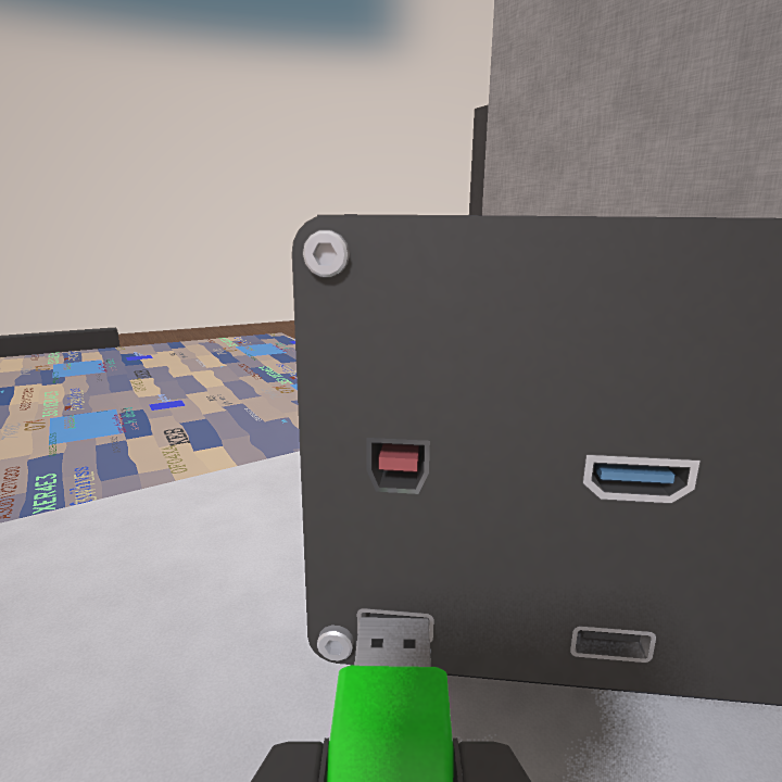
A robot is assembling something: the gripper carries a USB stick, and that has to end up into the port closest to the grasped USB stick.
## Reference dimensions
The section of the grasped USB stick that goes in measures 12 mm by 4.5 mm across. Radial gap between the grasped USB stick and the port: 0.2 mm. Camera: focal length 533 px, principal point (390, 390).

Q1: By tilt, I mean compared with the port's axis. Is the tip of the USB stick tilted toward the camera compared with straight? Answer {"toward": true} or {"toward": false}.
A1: {"toward": true}
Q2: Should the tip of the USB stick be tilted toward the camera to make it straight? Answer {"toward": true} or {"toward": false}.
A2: {"toward": false}
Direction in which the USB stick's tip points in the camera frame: [0.02, -0.37, 0.93]
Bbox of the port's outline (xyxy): [361, 611, 429, 640]
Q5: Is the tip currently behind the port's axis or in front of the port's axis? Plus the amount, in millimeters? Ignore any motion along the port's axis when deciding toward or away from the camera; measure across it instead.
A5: In front, 3 mm
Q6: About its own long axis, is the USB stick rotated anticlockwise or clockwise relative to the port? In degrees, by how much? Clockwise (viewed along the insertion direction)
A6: 0°
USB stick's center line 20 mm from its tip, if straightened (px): (379, 729)
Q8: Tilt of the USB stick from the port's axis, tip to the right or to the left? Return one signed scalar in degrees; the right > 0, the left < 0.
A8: -5
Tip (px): (393, 626)
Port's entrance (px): (395, 626)
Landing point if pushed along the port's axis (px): (396, 611)
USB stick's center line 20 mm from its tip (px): (391, 738)
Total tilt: 7°
